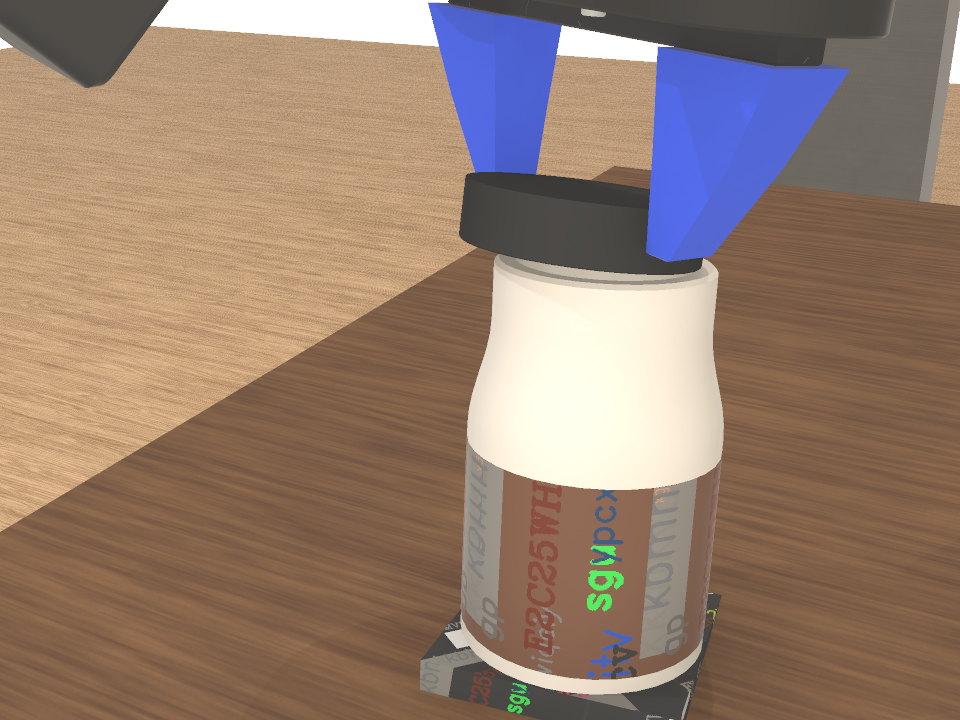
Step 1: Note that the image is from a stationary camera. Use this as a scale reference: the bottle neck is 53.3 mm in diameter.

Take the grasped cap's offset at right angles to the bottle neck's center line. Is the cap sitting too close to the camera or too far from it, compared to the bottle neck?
Too close

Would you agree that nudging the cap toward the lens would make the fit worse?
Yes

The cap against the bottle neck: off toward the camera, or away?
toward the camera

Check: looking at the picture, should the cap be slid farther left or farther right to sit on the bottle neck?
Farther right

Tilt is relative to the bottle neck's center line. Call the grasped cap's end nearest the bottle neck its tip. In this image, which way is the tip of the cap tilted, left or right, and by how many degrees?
Left, 4 degrees

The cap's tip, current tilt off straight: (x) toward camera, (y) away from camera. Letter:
x

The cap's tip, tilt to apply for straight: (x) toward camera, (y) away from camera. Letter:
y
